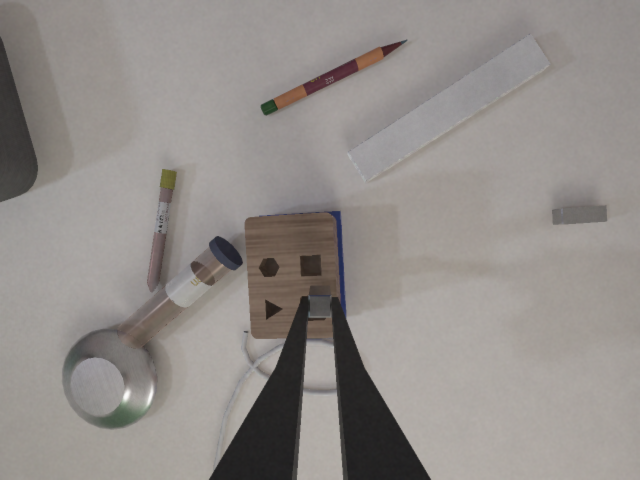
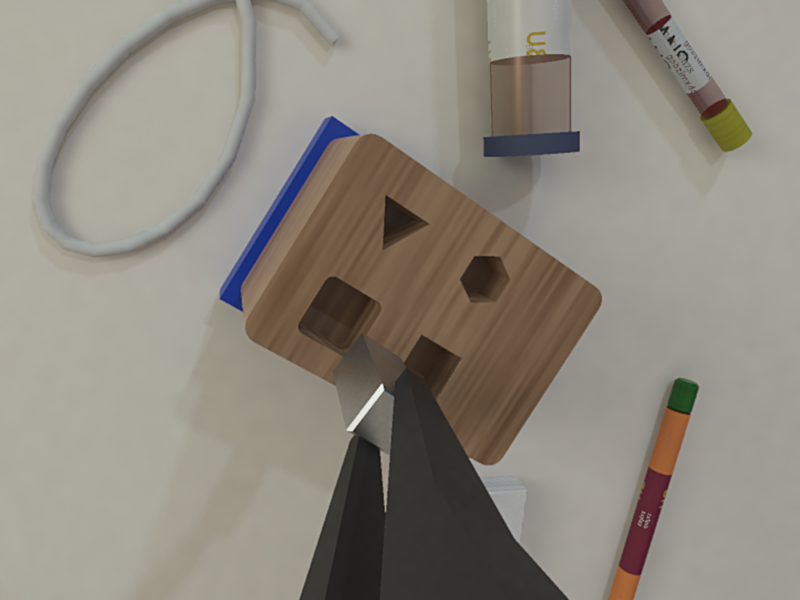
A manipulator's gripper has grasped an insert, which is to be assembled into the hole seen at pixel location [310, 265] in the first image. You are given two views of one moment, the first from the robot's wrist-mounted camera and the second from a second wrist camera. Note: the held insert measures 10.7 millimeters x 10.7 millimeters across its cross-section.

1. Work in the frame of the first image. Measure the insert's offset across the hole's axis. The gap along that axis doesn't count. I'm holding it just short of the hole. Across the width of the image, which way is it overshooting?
To the right.
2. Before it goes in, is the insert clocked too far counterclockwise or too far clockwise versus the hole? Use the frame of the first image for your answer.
clockwise
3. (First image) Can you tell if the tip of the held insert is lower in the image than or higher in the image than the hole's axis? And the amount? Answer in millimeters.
lower, 15.5 mm
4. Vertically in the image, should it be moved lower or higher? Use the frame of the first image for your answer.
Higher
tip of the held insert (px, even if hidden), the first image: (320,294)
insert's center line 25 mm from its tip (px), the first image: (320,305)
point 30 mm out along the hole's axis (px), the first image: (302,272)
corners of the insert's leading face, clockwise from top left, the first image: (311,286), (328,286), (328,303), (311,303)
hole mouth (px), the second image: (428,368)
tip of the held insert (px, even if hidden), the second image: (366,363)
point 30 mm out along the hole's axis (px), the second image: (474,417)
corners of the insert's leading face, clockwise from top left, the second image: (362,335), (396,357), (370,390), (336,369)
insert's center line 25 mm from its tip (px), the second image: (385,416)
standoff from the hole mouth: 5.9 mm
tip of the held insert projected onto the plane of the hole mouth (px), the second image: (361,355)
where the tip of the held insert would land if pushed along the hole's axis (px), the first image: (321,292)
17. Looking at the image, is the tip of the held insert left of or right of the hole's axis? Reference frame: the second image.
left
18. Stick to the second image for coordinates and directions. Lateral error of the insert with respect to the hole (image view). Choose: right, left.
Left
